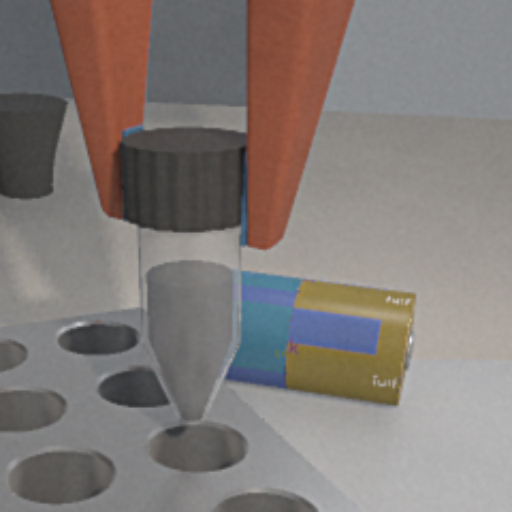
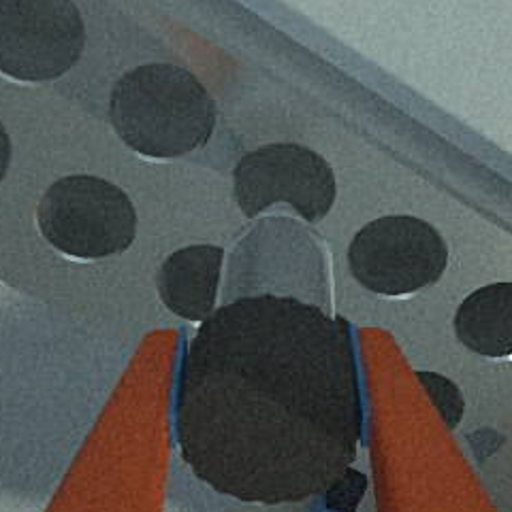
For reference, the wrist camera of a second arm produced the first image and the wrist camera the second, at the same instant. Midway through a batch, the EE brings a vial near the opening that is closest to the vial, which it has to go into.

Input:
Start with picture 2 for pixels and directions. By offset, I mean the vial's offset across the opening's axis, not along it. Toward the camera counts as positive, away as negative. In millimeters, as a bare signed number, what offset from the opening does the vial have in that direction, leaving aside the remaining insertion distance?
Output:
-1.4
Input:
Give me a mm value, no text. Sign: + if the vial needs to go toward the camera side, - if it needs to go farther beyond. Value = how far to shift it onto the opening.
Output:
1.4
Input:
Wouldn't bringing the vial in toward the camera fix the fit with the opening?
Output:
Yes
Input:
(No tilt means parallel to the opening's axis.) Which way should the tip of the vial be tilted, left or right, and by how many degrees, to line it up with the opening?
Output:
Left, 3 degrees
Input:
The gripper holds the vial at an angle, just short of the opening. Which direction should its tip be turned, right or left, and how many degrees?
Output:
Left, 3 degrees
